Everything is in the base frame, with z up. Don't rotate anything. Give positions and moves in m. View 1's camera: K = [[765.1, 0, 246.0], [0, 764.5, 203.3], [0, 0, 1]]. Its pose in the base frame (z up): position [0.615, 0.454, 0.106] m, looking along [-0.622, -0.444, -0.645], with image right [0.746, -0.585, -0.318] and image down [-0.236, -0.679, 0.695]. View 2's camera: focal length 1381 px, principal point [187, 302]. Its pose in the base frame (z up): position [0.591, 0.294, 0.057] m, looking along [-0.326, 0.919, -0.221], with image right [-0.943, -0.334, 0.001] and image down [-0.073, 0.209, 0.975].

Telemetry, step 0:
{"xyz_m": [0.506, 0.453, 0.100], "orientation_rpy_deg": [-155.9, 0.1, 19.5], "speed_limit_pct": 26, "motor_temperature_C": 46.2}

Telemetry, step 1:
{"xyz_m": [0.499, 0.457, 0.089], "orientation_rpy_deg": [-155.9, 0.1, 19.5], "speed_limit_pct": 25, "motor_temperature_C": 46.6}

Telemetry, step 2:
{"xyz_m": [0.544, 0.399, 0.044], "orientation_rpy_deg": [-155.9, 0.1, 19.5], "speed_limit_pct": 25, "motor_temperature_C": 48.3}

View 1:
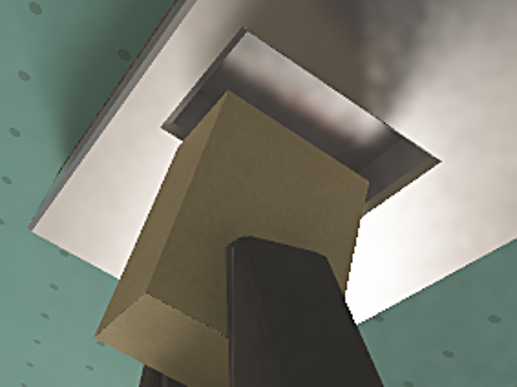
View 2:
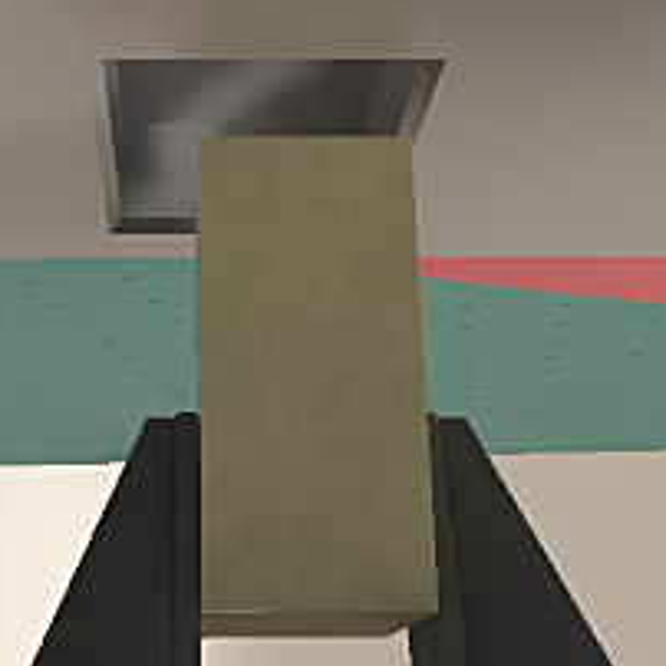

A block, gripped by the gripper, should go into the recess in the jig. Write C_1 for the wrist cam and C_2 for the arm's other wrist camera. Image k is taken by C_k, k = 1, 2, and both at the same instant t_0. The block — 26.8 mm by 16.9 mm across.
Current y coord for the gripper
0.399 m
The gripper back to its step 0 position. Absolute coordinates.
[0.506, 0.453, 0.100]
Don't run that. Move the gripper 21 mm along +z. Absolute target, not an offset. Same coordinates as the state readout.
[0.544, 0.399, 0.065]
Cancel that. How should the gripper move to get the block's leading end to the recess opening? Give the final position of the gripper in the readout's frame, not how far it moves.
[0.548, 0.399, 0.041]
